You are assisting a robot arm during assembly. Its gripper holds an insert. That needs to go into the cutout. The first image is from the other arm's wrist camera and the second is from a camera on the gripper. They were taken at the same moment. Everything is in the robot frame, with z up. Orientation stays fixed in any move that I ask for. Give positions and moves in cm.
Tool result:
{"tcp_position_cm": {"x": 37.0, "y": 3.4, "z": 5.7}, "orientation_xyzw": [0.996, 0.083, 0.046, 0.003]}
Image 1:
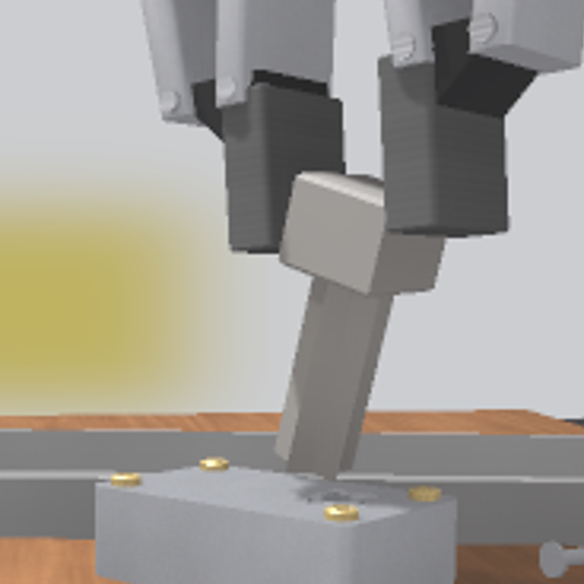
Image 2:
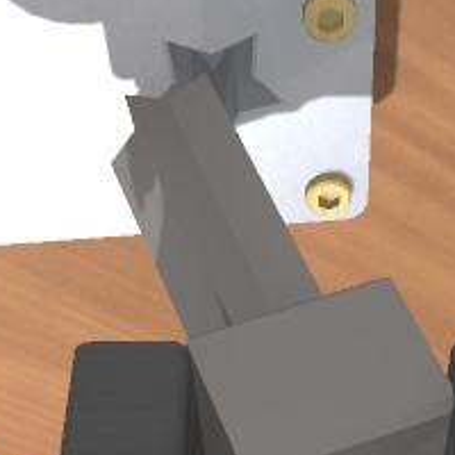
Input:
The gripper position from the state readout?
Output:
{"x": 37.0, "y": 3.4, "z": 5.7}

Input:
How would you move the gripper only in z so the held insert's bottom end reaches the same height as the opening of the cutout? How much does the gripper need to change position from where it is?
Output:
{"x": 0.0, "y": 0.0, "z": -0.6}

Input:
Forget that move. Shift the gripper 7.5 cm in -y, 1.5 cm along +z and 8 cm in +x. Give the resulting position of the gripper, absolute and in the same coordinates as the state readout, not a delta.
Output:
{"x": 45.0, "y": -4.1, "z": 7.2}
